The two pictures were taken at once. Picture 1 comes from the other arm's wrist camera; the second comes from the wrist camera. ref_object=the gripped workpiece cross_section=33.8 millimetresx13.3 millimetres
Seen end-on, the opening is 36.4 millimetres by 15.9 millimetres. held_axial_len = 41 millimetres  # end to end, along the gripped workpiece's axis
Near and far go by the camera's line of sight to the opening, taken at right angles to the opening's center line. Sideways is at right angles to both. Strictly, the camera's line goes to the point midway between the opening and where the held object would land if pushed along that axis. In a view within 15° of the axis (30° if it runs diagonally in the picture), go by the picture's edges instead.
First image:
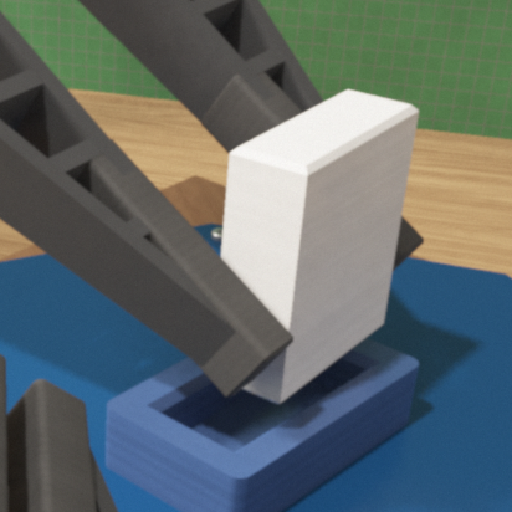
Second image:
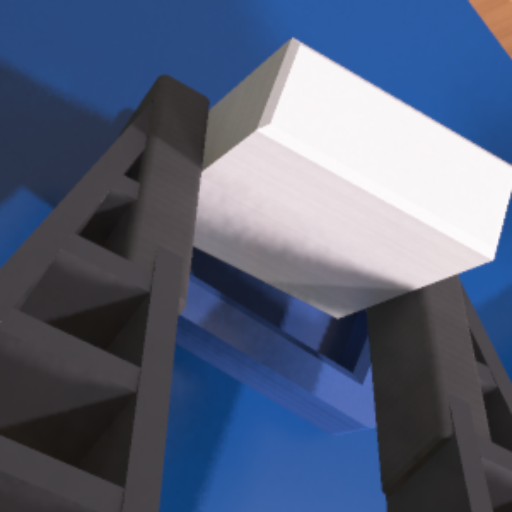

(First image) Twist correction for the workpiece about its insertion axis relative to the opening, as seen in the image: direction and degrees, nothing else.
clockwise 5°
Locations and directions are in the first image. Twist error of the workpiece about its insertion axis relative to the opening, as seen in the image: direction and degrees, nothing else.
counterclockwise 5°
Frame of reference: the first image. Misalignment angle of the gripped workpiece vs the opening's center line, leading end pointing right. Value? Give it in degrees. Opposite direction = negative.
0
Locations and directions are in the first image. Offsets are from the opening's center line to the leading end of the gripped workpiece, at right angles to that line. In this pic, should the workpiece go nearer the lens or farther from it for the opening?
Nearer
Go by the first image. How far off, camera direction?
6 mm too far from the camera.
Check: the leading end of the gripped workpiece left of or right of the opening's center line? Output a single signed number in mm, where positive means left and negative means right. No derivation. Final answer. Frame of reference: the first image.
-5
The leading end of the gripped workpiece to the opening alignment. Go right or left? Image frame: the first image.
Left
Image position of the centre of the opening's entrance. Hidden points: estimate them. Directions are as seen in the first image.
(266, 383)
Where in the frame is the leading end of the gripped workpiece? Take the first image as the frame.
(299, 353)
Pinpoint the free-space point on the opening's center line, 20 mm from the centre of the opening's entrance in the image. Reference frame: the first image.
(277, 279)
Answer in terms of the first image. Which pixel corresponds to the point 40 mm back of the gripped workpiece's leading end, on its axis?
(327, 132)
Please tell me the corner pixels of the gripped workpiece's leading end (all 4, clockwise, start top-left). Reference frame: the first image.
(219, 379), (318, 308), (374, 328), (277, 403)
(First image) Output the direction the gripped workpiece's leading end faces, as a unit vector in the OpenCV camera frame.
[0.02, 0.84, 0.55]
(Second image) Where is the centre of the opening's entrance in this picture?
(281, 268)
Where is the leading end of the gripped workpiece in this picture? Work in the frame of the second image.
(253, 233)
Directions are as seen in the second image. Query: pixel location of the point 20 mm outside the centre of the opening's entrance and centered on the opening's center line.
(345, 237)
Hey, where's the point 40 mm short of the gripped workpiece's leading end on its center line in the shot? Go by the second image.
(393, 150)
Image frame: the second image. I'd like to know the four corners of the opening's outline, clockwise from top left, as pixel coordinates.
(204, 164), (392, 285), (357, 372), (159, 250)
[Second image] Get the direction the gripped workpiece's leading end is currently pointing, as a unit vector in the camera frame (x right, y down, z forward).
[-0.45, 0.28, 0.85]
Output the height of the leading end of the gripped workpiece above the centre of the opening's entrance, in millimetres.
3 mm
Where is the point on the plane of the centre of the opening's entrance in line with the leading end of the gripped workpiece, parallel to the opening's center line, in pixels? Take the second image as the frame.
(244, 238)
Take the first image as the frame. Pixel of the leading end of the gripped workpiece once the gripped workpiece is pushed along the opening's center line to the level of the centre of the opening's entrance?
(297, 369)
